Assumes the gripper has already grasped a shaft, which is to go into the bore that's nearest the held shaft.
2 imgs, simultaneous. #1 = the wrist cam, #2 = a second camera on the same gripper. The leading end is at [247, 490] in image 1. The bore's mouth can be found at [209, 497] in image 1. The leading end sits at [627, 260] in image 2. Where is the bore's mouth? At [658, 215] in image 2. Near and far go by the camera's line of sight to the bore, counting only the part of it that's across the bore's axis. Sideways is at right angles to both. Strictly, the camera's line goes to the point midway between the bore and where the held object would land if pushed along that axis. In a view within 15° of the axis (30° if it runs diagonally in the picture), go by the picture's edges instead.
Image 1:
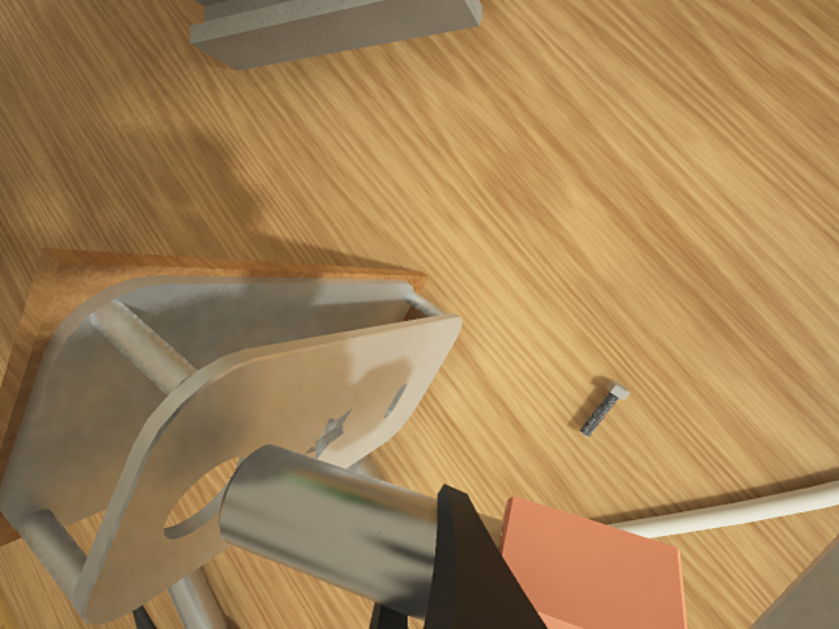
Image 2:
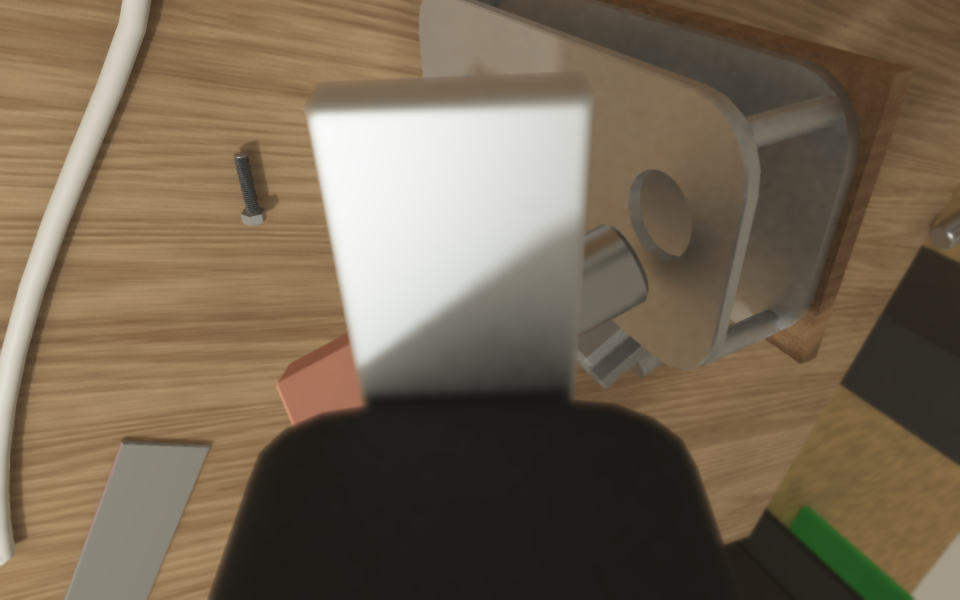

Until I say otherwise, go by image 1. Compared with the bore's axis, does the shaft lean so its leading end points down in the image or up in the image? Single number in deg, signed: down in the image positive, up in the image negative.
19
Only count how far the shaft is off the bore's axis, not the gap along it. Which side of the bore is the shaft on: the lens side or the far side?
the lens side
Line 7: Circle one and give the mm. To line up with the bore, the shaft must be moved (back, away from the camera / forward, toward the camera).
Back, away from the camera, 5.5 mm
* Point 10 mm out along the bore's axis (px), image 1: [247, 536]
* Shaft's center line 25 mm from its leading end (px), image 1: [386, 540]
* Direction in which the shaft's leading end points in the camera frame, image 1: [-0.95, -0.22, 0.24]
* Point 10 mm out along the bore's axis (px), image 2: [613, 230]
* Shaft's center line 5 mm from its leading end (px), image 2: [603, 273]
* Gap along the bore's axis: 6.3 mm
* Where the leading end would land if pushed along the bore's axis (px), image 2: [654, 251]
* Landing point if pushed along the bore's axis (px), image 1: [223, 466]
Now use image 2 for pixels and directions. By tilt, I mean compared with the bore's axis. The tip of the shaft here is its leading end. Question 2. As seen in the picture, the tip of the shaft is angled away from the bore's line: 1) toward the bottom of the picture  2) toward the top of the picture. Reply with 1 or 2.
2
